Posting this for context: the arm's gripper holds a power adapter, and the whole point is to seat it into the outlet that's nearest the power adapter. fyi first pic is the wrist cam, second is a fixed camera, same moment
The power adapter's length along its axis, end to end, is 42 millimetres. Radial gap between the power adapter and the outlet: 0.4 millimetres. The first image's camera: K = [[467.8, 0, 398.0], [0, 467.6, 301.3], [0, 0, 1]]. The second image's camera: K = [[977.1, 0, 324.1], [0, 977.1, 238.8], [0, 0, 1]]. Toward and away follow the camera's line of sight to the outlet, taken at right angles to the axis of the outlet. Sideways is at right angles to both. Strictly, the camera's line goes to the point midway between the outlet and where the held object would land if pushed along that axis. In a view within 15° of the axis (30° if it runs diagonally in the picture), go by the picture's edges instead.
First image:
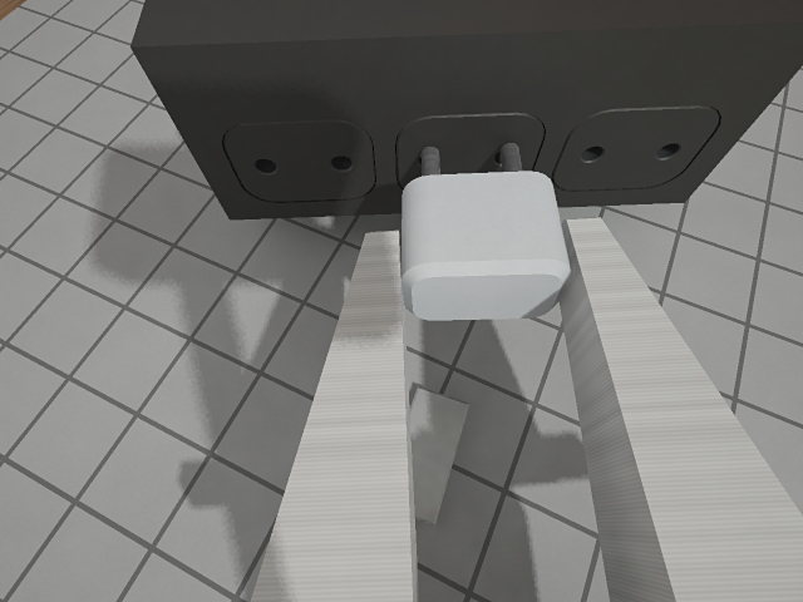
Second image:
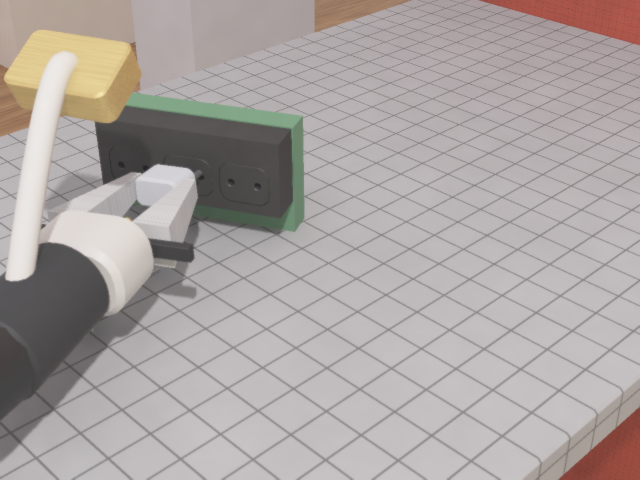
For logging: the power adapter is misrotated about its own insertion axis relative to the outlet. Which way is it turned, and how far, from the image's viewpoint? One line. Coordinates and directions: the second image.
counterclockwise 3 degrees

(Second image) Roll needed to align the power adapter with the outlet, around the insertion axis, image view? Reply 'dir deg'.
cw 3

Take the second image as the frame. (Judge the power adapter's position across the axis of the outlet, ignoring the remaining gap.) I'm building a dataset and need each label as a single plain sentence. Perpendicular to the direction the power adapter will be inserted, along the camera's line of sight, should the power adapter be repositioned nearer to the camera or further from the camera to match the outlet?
It should be repositioned further from the camera.

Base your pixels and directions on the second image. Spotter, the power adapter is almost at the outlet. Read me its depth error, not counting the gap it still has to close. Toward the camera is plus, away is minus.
+3.0 mm

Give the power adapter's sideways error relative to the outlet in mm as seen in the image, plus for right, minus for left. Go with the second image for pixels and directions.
-2.6 mm

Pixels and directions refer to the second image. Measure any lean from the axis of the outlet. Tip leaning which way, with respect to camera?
Away from the camera.

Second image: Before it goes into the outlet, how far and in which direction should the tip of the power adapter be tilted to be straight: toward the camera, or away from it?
2° toward the camera

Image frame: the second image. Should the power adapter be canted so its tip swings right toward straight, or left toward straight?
Left

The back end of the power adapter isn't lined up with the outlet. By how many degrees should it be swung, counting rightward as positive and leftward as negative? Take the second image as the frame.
+5°
